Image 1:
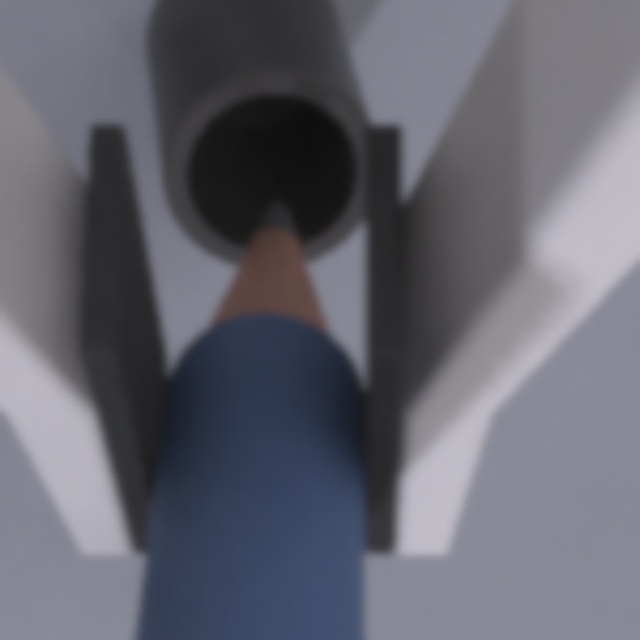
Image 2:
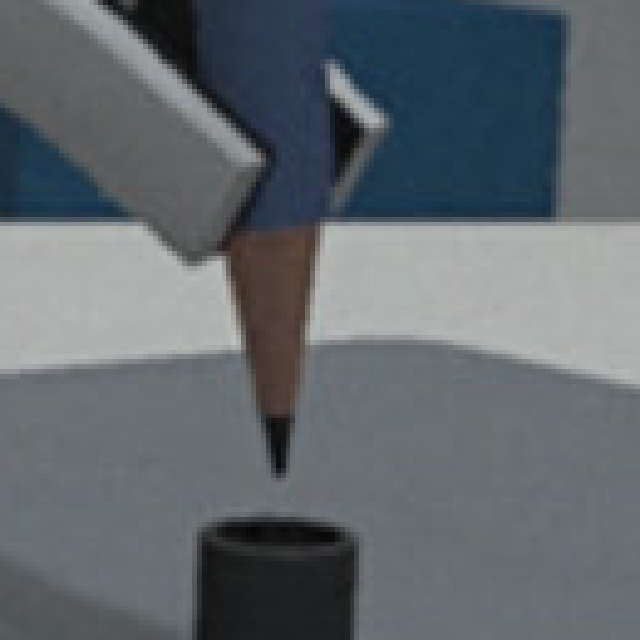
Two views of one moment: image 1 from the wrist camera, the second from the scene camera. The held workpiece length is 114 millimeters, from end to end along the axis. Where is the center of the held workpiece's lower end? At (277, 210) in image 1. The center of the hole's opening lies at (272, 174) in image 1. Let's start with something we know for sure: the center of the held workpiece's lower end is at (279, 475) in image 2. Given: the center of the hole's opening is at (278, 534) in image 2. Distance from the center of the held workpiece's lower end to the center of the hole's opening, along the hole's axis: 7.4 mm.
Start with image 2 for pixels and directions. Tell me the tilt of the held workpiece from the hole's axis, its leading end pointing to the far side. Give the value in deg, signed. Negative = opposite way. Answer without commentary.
6
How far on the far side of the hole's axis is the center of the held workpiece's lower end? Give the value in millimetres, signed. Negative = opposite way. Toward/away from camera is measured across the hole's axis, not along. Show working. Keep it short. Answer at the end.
Image 2: leading end at (279, 475), hole at (278, 534)
Image 1: leading end at (277, 210), hole at (272, 174)
Let g be the gap along the axis, d the offset away from image 2's camera, and s the offset to the right in image 2
s ≈ -0.2 mm
In image 2 it looks 7.1 mm out along the axis: 0.97 g + 0.24 d = 7.1
In image 1 it looks -0.2 mm across the axis (right is positive): 0.89 d + 0.46 s = -0.2
Solving: g = 7.3 mm, d = -0.1 mm
So: -0.1
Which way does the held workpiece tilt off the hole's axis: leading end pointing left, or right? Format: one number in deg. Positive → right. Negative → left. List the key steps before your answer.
Leading end at (279, 475)
50 mm back along its center line: (263, 67)
If it were straight, that would be at (298, 62)
The difference has a component of 35.0 px left
At about 8.52 px/mm, that's 35.0 / 8.52 = 4.1 mm
Its back end leans asin(4.1 / 50) = 5° that way, so its leading end points right
So: 5
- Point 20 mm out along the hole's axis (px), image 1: (295, 279)
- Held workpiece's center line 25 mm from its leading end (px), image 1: (268, 352)
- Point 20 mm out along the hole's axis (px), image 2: (286, 372)
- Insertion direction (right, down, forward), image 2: [-0.04, 0.98, 0.17]
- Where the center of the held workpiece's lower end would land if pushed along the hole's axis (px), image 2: (276, 534)
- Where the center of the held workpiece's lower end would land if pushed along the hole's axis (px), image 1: (269, 173)
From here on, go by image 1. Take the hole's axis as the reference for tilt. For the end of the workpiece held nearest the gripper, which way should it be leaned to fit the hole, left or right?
right
